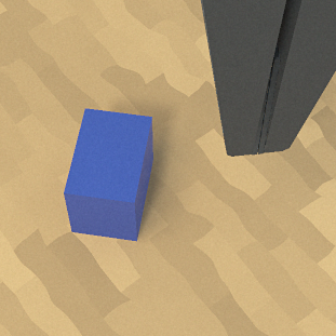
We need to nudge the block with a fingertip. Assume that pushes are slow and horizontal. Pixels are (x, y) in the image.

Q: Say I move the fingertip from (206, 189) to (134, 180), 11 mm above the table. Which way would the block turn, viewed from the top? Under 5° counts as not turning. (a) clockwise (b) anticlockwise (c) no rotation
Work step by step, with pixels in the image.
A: In the image, it goes mostly left.
The center of mass is at (111, 175).
The push's line passes through the center of mass.
Pushing left, through the center of mass, slides it with almost no turn.
Answer: c
